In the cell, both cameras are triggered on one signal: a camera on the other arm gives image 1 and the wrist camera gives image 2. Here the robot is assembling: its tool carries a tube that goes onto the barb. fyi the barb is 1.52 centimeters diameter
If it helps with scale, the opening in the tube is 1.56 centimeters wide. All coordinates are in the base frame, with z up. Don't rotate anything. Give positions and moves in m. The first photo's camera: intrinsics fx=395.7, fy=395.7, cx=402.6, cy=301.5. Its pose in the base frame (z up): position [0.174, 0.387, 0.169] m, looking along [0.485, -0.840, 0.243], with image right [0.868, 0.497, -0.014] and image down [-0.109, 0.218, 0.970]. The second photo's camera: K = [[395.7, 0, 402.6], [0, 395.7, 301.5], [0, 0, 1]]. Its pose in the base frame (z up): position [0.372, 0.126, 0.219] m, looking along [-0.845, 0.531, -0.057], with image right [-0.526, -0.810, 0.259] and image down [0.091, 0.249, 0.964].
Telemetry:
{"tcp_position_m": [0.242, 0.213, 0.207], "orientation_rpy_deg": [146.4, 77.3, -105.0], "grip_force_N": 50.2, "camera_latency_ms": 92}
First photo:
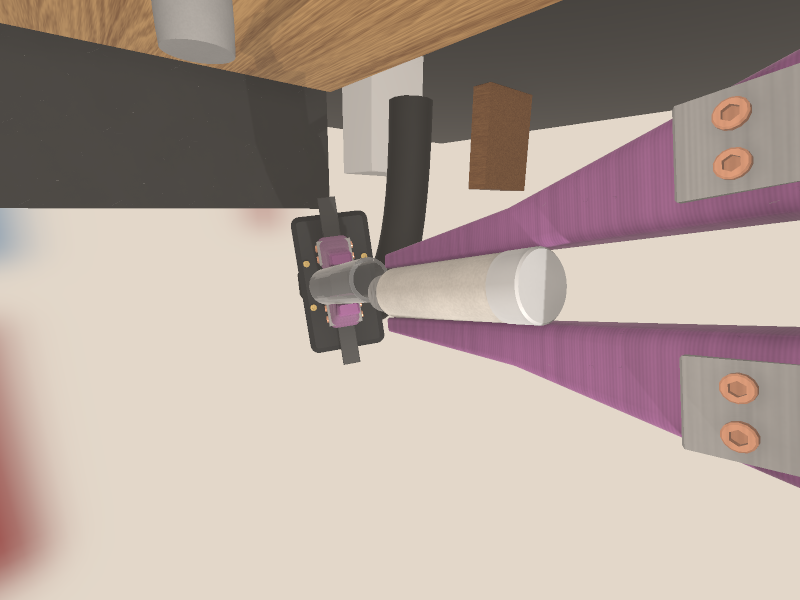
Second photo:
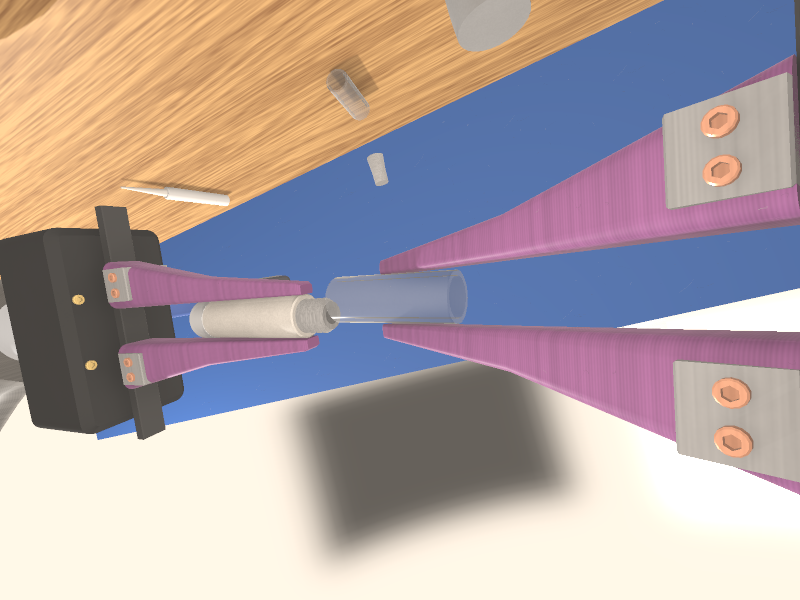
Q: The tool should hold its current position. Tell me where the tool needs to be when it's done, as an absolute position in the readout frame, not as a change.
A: [0.242, 0.213, 0.207]
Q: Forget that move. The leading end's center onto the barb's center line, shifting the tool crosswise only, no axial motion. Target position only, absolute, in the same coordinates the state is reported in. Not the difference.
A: [0.244, 0.214, 0.213]
